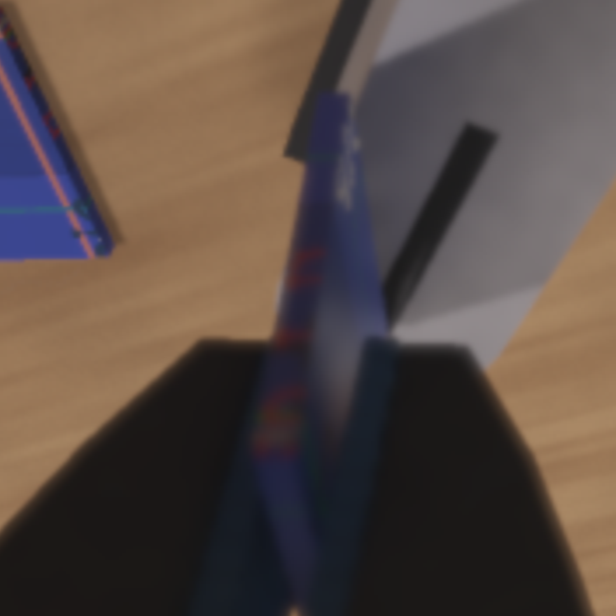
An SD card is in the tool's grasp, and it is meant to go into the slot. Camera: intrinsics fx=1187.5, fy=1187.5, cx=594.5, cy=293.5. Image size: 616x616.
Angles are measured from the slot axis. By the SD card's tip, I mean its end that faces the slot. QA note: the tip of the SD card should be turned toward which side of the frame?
Right
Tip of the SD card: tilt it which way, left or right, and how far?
4° to the right
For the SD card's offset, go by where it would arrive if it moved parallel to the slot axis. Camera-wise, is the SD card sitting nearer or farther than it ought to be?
nearer
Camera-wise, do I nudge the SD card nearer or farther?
farther
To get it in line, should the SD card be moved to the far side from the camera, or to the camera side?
To the far side from the camera, 1 mm.
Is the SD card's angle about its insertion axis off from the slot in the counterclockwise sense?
Yes.
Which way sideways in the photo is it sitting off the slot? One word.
left
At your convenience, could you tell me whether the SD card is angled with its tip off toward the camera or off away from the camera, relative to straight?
Away
